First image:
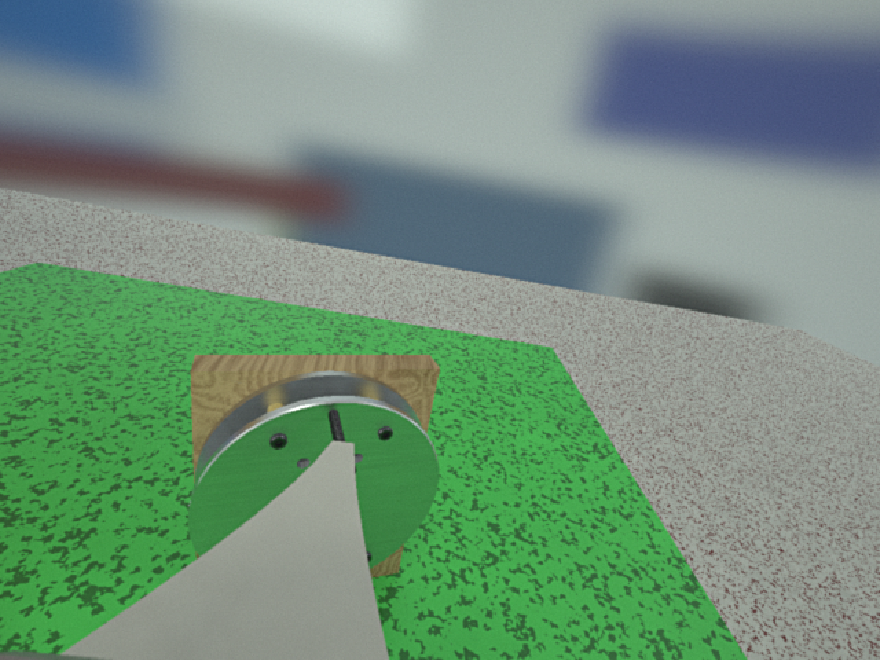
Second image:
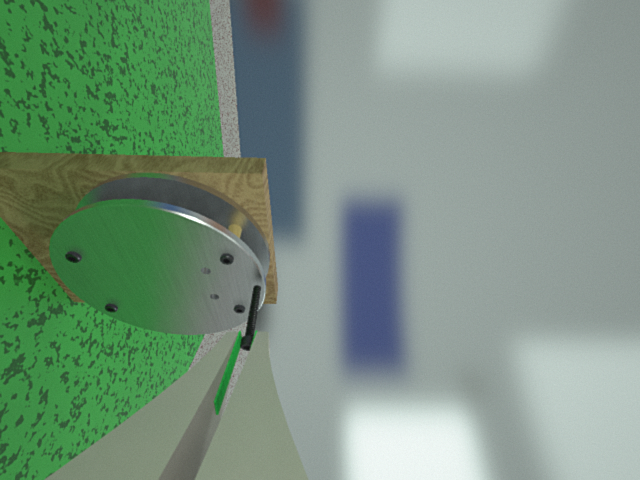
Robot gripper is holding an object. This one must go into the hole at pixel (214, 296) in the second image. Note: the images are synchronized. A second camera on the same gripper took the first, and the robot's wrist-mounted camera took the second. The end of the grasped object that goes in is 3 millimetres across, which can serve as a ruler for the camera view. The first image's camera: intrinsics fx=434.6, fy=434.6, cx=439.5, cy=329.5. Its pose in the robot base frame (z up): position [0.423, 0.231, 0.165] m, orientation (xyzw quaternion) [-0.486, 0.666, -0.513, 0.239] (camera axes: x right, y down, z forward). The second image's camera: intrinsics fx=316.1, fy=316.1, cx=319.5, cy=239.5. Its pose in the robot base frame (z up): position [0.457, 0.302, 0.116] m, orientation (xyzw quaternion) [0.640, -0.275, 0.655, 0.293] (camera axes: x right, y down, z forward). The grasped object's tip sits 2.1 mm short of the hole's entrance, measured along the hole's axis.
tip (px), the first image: [333, 413]
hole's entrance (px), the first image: [356, 458]
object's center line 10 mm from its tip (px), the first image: [338, 435]
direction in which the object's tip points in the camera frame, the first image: [-0.34, -0.40, 0.85]
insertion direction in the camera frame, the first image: [-0.36, -0.40, 0.84]
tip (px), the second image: [257, 287]
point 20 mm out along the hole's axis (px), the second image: [201, 344]
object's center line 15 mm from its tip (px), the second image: [251, 322]
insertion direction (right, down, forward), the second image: [-0.01, -0.69, 0.72]
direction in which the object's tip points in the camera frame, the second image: [-0.01, -0.68, 0.74]
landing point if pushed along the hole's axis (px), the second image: [258, 282]
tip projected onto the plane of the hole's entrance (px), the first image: [331, 409]
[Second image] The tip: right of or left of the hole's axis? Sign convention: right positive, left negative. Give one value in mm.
15
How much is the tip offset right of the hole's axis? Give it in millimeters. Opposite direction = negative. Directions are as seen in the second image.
15
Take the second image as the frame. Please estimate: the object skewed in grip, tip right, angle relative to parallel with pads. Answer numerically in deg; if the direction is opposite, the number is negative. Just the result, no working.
-1
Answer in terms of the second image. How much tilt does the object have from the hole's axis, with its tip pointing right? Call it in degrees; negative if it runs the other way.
0
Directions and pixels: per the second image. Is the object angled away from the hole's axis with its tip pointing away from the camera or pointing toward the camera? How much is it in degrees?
1° away
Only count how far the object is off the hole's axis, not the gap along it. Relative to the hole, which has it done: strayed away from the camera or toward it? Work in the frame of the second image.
toward
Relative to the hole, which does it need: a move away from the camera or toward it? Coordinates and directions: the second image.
away
